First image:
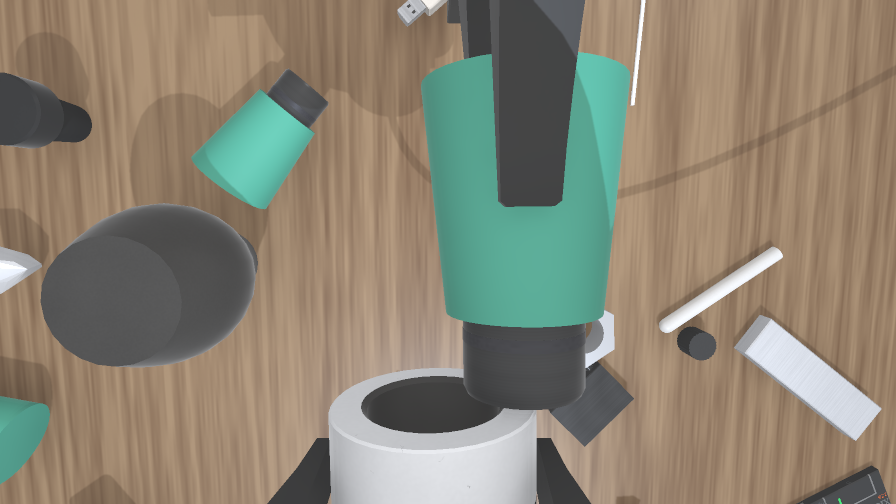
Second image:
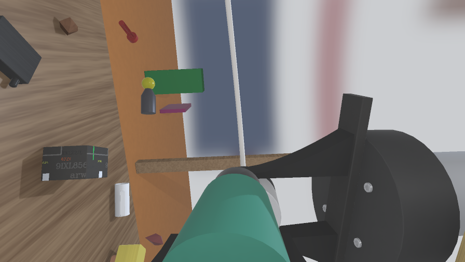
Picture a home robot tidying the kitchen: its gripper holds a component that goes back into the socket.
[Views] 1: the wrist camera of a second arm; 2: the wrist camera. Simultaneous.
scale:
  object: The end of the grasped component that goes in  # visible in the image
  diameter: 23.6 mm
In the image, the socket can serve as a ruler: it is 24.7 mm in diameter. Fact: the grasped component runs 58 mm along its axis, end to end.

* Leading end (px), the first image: [523, 388]
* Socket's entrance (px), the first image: [433, 400]
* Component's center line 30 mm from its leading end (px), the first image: [522, 235]
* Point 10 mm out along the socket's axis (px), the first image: [432, 348]
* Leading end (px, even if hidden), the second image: [237, 187]
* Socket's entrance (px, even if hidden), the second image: [244, 218]
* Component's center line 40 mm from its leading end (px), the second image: [231, 245]
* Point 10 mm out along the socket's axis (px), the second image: [244, 231]
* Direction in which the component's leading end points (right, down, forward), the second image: [0.05, -0.26, 0.96]
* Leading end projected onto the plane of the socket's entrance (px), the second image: [237, 187]
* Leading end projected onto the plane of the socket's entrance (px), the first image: [523, 390]
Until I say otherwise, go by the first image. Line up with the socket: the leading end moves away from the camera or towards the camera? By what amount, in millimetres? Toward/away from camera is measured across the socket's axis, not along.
Towards, 5.3 mm
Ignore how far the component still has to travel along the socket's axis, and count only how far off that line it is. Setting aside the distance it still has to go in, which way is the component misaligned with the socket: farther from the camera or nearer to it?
Farther
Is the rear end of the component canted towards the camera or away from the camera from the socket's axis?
Away
